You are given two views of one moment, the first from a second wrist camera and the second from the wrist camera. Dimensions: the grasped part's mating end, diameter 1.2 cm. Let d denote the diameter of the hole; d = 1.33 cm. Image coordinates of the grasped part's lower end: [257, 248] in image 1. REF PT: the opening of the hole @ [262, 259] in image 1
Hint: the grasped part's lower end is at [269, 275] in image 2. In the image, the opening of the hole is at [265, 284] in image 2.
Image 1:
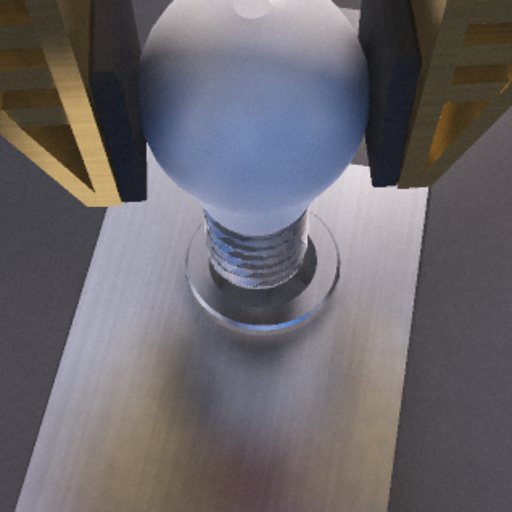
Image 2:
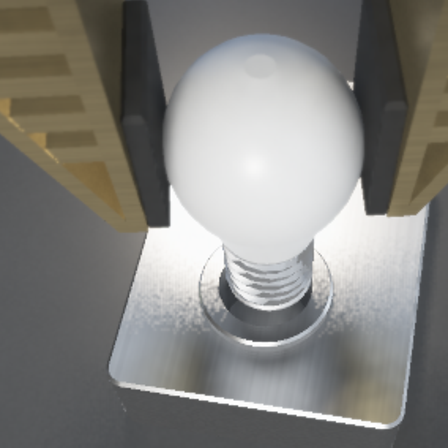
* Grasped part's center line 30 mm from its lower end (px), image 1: [253, 60]
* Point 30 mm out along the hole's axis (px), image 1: [259, 80]
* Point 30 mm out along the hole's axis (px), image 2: [258, 131]
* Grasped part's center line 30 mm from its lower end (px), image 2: [262, 114]
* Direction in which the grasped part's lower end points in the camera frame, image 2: [0.00, 0.40, 0.92]
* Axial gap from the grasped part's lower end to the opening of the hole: 2 mm
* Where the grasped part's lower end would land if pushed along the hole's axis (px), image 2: [270, 284]
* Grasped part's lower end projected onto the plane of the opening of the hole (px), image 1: [257, 259]
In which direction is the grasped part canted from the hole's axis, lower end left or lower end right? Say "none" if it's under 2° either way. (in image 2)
none
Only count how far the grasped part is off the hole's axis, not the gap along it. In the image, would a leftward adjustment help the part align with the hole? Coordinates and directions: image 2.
Yes
